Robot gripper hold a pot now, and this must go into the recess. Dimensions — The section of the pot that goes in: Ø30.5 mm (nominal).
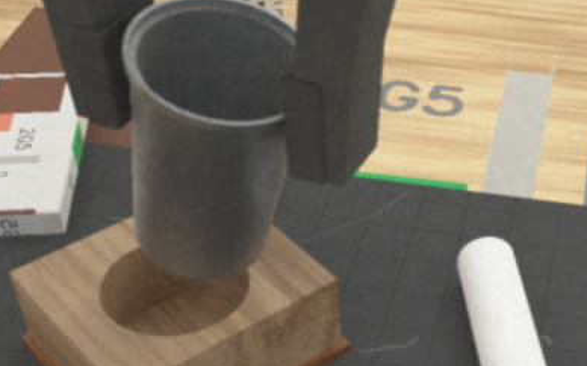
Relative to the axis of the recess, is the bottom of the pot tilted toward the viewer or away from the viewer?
away
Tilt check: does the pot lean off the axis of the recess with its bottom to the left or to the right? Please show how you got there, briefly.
Bottom at [201, 229]
50 mm back along its center line: [223, 63]
If it were straight, that would be at [170, 37]
The difference has a component of 46.8 px to the right
At about 5.04 px/mm, that's 46.8 / 5.04 = 9.3 mm
Its tail end leans asin(9.3 / 50) = 11° that way, so its bottom points to the left
=> left
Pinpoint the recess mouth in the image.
[175, 284]
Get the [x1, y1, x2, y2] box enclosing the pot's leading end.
[134, 181, 266, 279]
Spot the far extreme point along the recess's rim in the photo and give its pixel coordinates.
[167, 238]
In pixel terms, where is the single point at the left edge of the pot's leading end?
[134, 230]
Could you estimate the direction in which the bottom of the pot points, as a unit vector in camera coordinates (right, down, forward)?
[-0.26, 0.59, 0.77]
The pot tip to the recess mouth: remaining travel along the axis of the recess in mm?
17.3 mm
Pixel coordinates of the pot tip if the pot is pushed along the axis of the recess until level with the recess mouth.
[210, 284]
